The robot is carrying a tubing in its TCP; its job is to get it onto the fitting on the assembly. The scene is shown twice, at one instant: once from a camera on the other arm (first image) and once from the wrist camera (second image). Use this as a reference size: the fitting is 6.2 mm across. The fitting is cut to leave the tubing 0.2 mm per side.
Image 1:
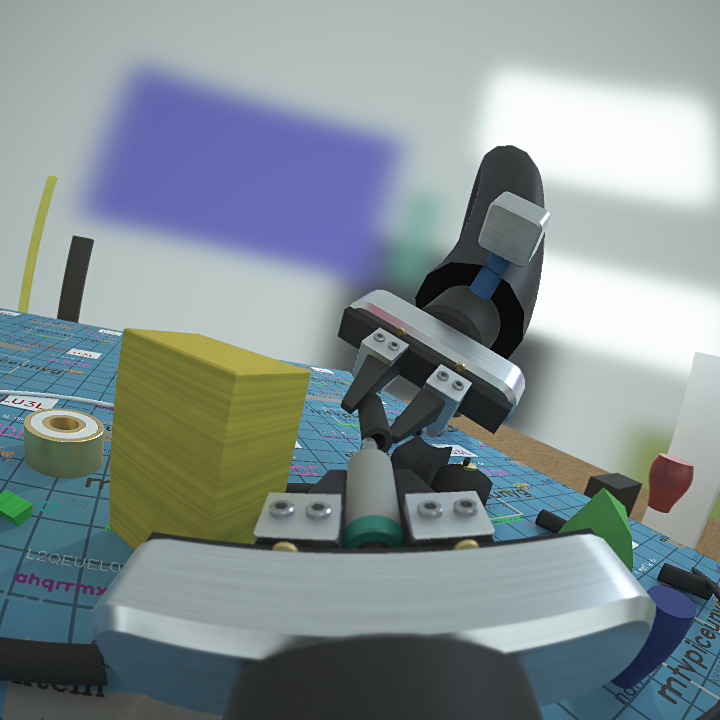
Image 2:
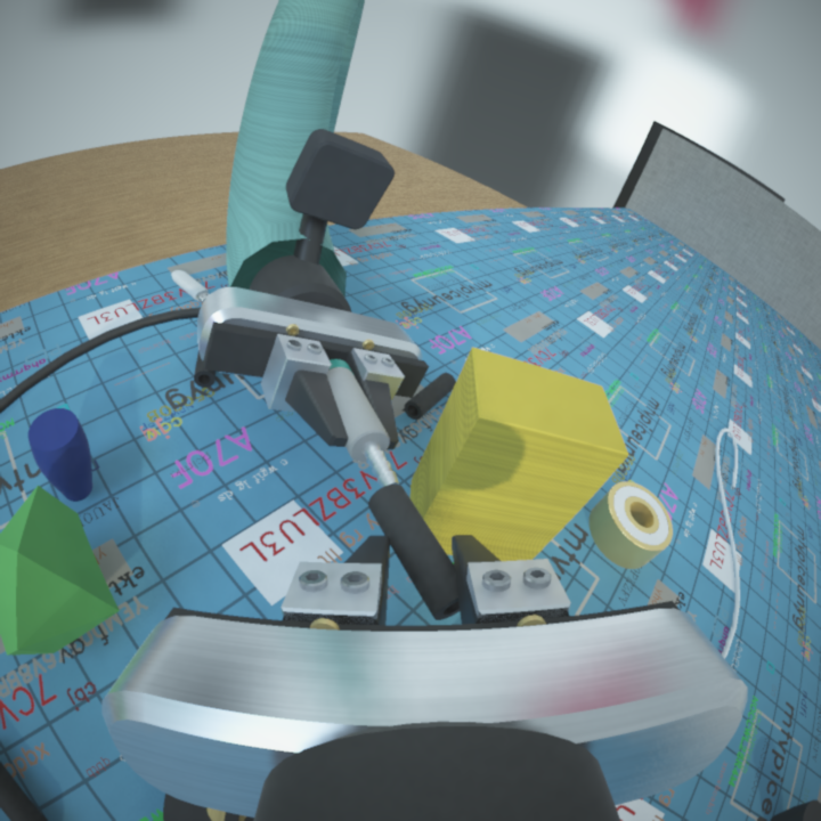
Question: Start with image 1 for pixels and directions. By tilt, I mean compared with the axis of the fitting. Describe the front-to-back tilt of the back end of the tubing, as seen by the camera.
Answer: Leaning toward the camera
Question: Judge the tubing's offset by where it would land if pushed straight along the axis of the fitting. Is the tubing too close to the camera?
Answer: No.
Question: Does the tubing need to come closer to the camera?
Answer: Yes.
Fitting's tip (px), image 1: (368, 443)
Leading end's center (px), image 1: (377, 441)
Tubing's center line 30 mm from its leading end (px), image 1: (371, 411)
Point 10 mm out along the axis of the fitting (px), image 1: (368, 432)
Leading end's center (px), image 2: (385, 497)
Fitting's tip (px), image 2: (392, 488)
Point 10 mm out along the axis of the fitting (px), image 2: (405, 513)
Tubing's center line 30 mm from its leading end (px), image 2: (437, 580)
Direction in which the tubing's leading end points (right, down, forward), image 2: [-0.46, -0.60, 0.65]
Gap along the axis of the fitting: 3.1 mm
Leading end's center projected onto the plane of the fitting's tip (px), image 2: (381, 489)
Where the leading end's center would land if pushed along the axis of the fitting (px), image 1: (377, 445)
